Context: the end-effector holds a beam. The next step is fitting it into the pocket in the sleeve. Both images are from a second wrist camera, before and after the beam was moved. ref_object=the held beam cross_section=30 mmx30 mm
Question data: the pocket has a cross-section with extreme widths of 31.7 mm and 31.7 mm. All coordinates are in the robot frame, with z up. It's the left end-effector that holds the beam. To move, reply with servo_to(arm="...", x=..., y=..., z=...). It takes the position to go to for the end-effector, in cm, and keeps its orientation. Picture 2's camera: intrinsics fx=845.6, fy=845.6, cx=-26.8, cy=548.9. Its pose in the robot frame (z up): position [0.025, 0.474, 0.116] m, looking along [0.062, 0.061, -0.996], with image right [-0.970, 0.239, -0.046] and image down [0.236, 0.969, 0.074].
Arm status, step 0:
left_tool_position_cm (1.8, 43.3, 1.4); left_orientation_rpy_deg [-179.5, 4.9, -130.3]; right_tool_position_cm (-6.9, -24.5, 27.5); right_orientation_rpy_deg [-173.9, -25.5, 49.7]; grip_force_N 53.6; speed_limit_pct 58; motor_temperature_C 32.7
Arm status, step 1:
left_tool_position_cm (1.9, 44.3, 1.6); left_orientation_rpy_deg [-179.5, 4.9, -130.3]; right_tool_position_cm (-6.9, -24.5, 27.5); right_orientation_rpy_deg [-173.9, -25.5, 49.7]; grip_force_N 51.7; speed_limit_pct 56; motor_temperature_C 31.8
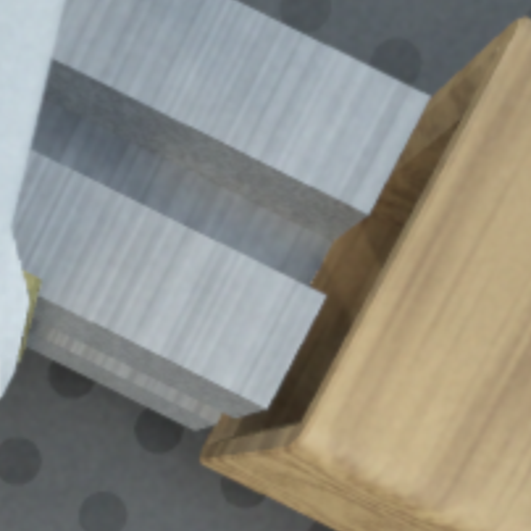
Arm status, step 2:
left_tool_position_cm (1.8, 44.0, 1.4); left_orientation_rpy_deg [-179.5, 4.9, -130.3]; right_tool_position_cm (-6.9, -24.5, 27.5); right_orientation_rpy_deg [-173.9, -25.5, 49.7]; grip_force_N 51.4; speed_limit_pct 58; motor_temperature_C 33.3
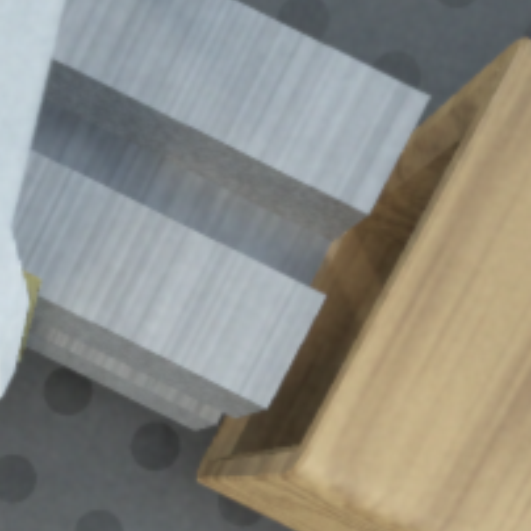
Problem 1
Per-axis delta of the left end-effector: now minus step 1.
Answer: (-0.1, -0.3, -0.2)
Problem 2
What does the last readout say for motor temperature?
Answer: 33.3 C
